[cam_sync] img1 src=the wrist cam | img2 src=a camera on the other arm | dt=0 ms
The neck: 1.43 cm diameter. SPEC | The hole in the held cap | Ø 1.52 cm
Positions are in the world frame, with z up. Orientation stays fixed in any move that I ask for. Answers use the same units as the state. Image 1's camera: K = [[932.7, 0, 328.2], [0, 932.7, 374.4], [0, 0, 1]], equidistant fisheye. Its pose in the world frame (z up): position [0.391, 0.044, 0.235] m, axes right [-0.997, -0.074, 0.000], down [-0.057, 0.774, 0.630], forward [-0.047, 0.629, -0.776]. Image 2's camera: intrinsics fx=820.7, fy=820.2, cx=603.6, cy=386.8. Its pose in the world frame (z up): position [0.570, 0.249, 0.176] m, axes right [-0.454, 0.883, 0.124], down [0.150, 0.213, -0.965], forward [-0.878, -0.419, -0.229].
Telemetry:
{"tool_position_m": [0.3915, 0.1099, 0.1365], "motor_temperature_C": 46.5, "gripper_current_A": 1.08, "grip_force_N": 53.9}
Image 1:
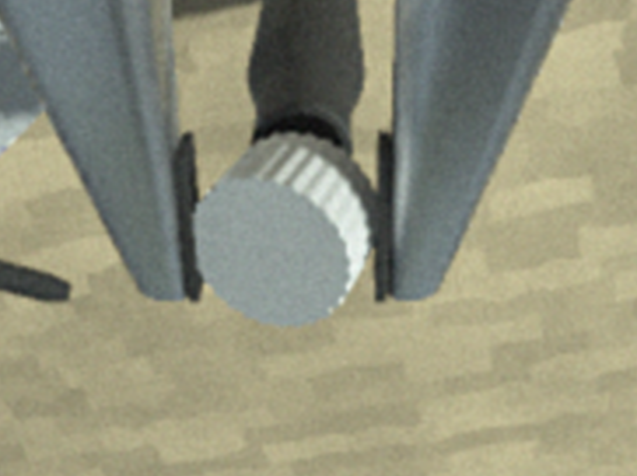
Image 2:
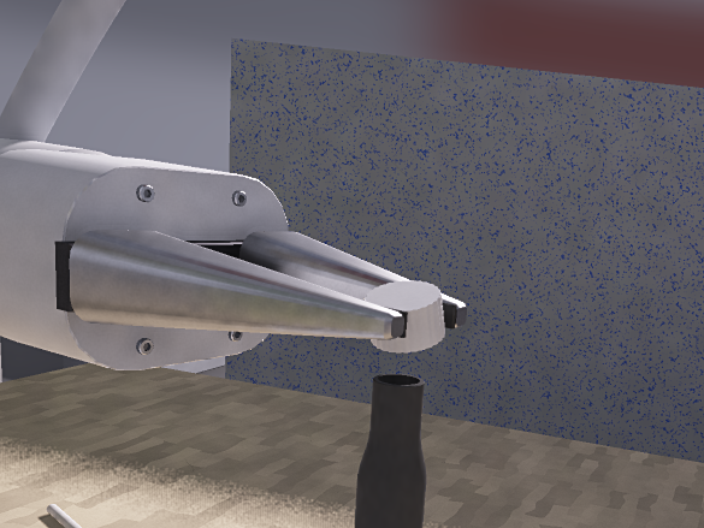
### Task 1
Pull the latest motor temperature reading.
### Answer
46.5 C
